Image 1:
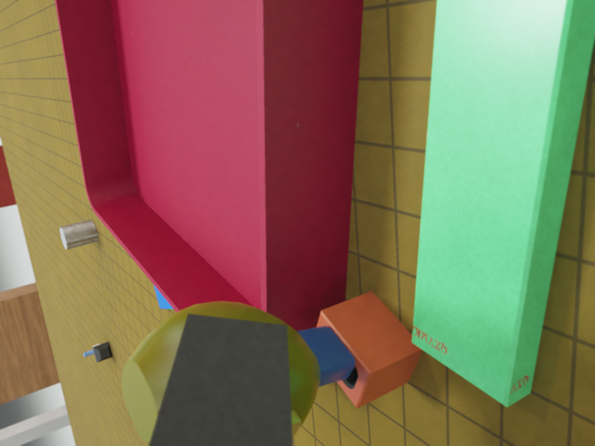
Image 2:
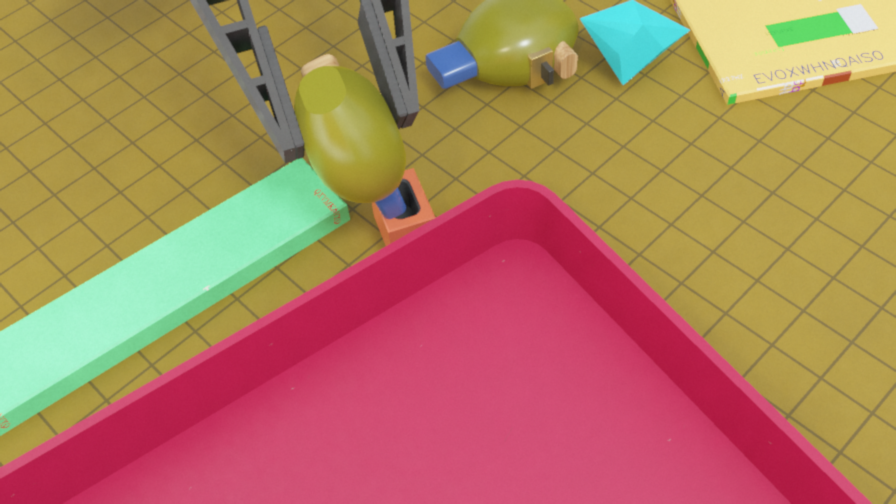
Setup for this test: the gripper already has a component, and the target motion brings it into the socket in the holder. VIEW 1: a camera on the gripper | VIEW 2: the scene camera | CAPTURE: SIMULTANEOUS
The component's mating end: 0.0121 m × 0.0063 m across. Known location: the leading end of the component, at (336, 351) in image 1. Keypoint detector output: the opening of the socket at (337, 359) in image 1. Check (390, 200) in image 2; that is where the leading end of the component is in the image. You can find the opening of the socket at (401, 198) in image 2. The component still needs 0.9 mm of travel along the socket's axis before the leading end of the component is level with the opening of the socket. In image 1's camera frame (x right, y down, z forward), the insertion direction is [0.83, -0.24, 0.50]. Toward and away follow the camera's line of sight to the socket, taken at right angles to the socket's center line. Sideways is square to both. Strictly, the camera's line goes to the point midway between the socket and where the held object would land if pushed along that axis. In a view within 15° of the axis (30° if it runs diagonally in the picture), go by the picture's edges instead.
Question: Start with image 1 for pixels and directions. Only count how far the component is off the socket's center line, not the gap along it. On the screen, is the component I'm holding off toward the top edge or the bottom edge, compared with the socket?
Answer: top

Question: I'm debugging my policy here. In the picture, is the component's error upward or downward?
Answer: Upward

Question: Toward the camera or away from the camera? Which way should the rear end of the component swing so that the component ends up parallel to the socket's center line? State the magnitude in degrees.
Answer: 12.6 deg away

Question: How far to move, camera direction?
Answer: 2.4 mm away from the camera.

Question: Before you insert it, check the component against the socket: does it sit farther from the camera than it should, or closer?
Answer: Closer

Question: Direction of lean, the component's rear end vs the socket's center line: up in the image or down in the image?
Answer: Up

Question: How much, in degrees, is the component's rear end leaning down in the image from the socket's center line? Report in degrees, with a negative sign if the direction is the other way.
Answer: -7.1
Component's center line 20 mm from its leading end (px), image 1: (263, 369)
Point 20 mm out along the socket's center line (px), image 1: (260, 394)
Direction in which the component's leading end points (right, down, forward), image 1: [0.77, -0.03, 0.64]
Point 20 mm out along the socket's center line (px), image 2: (393, 147)
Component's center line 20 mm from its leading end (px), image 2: (363, 156)
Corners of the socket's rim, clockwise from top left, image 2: (382, 185), (405, 178), (420, 212), (396, 219)
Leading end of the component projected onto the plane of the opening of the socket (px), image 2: (390, 202)
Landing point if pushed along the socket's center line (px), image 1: (339, 350)

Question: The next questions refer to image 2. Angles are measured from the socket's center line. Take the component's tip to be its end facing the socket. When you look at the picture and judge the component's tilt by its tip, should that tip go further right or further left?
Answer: The tip should go further left.

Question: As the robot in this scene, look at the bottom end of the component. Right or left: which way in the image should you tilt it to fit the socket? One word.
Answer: left
